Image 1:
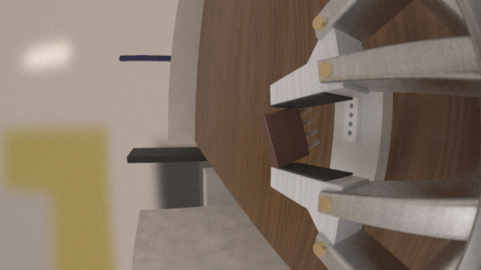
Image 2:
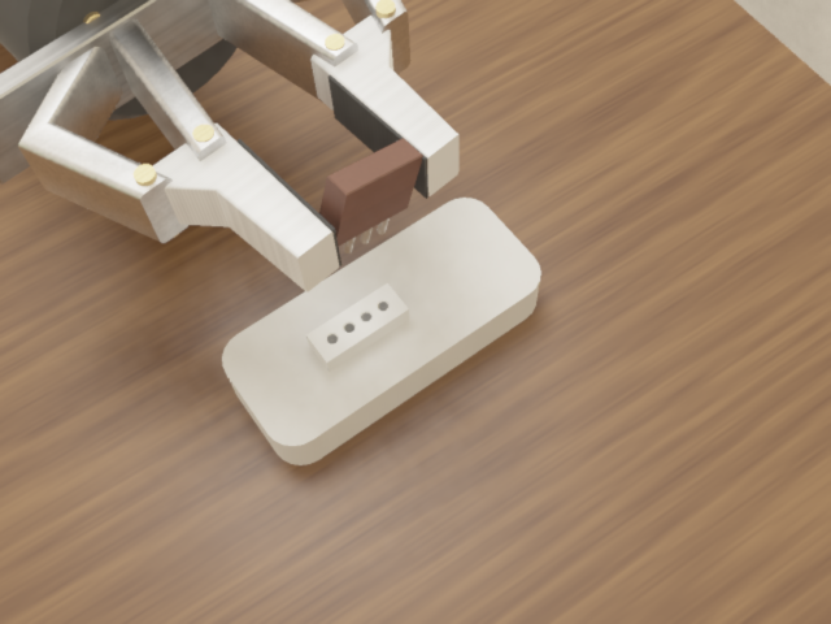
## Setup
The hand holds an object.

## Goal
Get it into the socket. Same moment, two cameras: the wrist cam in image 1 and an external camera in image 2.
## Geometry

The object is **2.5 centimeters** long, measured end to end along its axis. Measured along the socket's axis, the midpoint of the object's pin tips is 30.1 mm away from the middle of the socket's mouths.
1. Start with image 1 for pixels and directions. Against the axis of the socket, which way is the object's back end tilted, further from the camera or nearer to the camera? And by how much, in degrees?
1 degree further

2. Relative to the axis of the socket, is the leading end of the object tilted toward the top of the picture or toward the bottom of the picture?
up

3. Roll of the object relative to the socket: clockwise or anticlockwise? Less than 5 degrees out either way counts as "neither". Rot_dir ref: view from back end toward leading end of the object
anticlockwise

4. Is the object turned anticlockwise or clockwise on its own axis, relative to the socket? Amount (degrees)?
7 degrees anticlockwise

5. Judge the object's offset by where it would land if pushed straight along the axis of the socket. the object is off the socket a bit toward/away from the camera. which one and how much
toward, 1.7 mm

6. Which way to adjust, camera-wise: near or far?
Far.
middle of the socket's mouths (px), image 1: (350, 119)
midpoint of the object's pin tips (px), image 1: (314, 125)
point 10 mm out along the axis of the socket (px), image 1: (339, 118)
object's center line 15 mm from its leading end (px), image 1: (288, 134)
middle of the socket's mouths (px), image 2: (357, 322)
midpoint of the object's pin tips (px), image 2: (356, 245)
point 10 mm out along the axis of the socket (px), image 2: (354, 302)
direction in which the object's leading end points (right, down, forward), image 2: [-0.21, 0.60, 0.77]
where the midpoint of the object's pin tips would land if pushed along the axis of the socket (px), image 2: (366, 308)
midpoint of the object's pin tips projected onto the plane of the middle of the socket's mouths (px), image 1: (352, 126)

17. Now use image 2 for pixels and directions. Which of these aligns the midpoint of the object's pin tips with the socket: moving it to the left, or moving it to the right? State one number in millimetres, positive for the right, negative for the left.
-2.7

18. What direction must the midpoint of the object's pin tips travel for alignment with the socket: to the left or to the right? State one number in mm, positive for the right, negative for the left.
-2.7

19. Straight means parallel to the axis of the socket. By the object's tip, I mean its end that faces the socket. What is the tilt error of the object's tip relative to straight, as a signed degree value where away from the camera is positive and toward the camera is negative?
-7°

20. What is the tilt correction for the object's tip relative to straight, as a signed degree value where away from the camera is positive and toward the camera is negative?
+7°
